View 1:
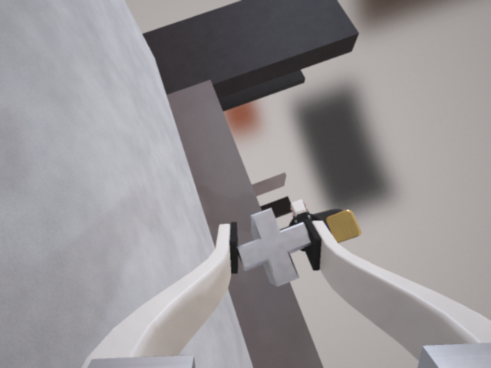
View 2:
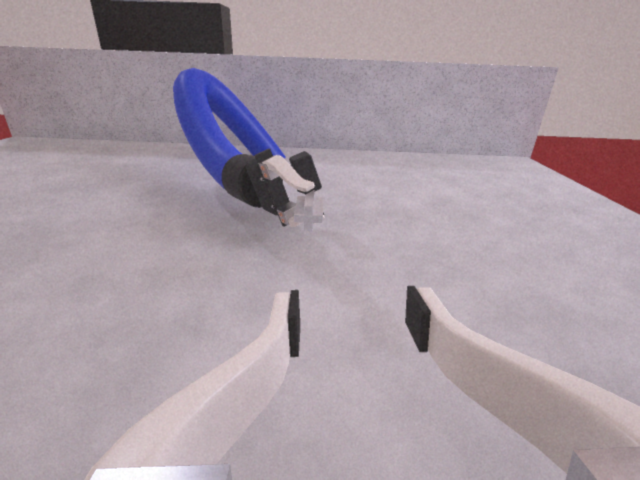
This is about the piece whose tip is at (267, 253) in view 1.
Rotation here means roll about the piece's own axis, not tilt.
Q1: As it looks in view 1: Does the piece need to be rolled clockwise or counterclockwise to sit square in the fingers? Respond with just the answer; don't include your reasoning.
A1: Clockwise

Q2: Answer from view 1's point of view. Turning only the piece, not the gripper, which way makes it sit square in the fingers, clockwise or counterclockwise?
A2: Clockwise
